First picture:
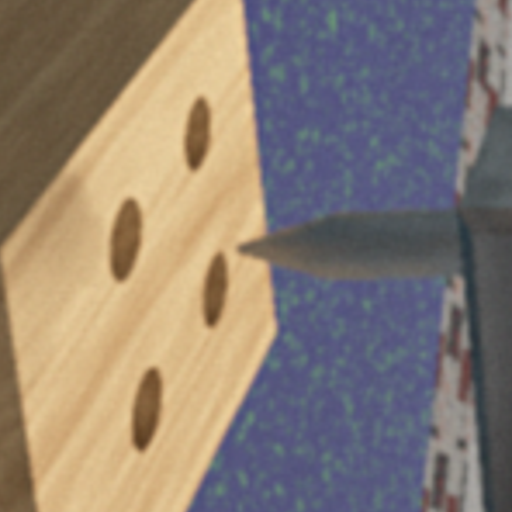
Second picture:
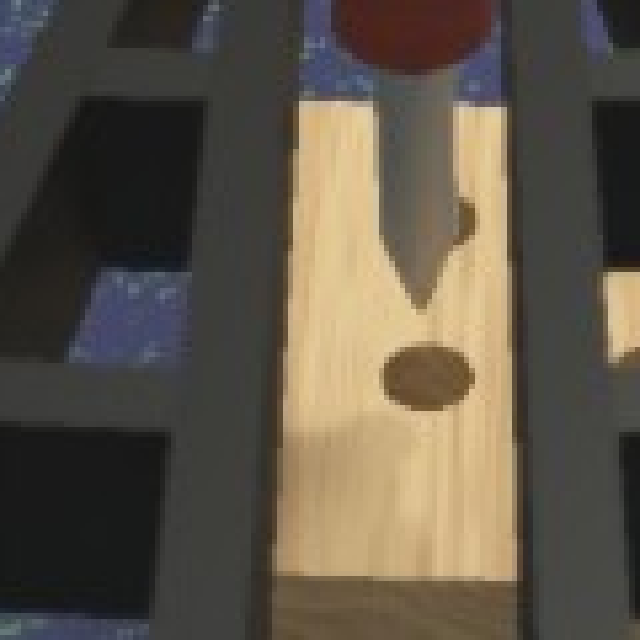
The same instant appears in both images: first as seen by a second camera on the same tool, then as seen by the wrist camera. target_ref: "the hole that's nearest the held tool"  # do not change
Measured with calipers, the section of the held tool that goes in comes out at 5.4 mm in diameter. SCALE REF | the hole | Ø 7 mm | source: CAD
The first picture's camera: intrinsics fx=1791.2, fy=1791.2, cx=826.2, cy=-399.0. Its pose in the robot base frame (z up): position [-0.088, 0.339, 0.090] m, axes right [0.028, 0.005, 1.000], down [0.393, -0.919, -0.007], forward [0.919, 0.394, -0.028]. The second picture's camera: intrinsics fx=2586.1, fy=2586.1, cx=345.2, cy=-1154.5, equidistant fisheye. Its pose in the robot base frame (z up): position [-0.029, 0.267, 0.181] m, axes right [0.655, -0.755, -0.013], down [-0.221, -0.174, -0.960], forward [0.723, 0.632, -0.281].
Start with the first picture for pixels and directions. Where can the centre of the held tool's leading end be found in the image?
(237, 248)

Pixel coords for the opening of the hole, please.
(126, 239)

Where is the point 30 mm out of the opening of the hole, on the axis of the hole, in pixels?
(477, 240)

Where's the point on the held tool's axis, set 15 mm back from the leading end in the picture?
(416, 243)

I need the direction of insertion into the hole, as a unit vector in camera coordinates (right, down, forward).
[-1.00, 0.01, 0.03]

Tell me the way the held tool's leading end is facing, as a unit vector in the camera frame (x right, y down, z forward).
[-1.00, 0.03, 0.01]

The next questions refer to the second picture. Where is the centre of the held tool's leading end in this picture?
(420, 308)

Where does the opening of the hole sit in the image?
(427, 377)

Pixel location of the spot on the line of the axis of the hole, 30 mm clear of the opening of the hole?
(429, 101)

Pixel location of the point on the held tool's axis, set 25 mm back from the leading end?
(413, 58)

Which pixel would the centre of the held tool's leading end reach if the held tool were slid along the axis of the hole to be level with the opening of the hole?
(420, 395)

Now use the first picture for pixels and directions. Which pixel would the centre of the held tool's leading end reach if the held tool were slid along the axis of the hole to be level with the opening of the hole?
(116, 248)

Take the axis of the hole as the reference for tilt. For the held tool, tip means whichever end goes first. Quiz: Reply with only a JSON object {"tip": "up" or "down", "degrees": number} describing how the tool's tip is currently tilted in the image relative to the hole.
{"tip": "down", "degrees": 2}

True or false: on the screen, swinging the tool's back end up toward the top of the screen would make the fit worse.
True

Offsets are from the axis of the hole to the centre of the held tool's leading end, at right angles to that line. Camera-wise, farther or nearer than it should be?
Nearer
